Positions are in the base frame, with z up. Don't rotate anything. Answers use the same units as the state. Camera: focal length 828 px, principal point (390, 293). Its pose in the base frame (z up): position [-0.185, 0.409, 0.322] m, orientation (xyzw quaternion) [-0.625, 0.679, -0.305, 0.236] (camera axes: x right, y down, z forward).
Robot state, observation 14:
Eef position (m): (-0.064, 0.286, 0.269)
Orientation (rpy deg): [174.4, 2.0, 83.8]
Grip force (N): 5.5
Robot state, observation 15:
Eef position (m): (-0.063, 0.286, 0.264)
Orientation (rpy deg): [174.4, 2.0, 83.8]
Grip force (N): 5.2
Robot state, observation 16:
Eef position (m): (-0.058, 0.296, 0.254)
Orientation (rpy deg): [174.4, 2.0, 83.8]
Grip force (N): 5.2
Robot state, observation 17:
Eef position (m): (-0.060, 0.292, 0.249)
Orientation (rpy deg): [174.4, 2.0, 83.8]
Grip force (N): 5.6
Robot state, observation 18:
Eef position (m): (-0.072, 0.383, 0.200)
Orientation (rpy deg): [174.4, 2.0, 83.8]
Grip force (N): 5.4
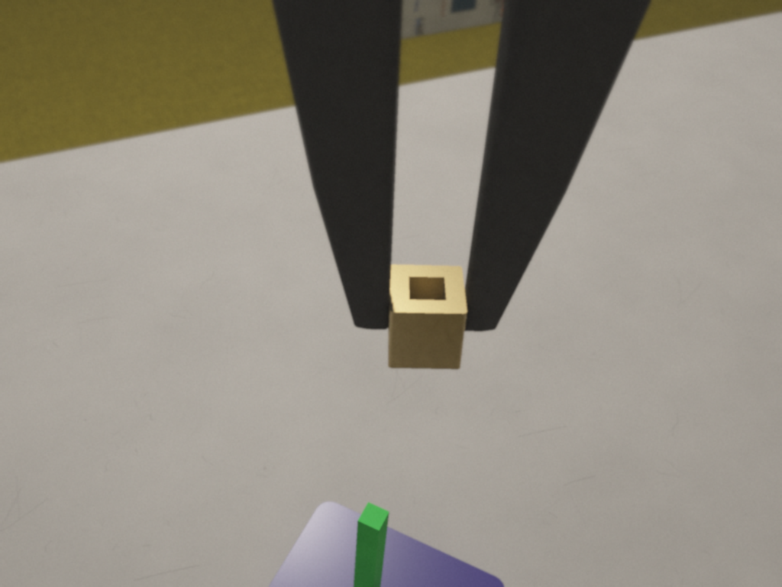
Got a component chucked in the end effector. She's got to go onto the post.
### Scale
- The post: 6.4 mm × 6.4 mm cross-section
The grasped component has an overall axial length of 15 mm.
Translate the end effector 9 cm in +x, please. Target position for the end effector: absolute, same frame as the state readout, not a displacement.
(0.018, 0.383, 0.200)
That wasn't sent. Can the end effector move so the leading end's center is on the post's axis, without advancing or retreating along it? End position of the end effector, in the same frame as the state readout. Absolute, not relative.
(-0.070, 0.390, 0.200)
